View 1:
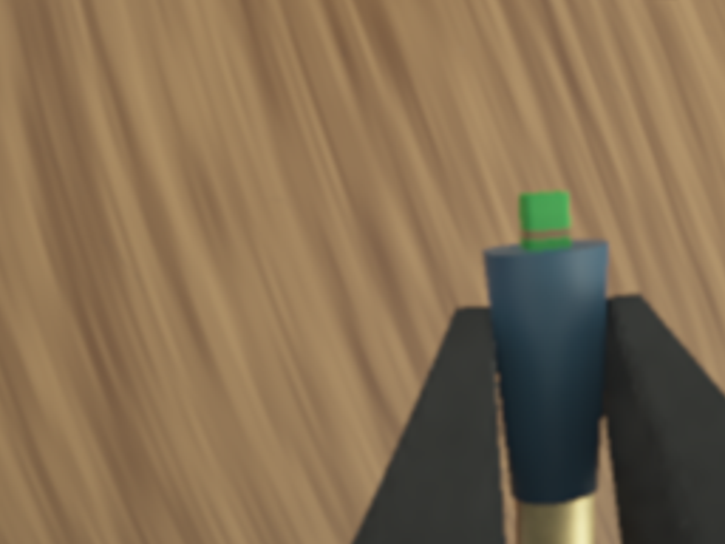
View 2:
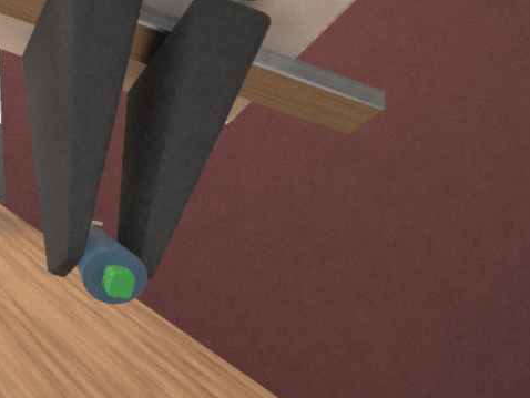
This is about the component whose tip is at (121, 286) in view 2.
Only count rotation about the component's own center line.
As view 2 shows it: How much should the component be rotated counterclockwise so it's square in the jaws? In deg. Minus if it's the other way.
-8
